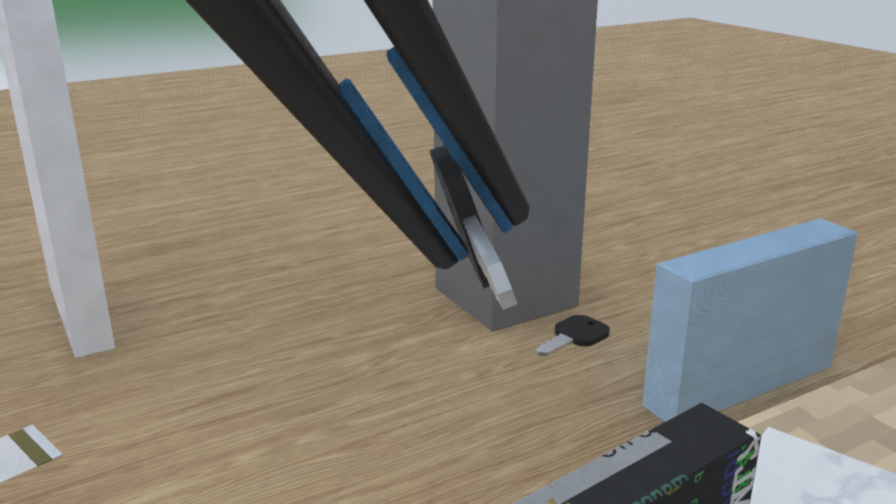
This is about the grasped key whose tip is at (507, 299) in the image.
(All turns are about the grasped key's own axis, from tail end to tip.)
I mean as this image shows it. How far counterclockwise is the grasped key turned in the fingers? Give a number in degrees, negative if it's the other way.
-13
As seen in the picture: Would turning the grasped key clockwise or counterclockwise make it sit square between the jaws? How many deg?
13 degrees counterclockwise
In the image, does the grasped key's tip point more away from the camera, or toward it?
Toward
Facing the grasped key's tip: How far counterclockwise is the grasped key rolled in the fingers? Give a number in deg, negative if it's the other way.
-13
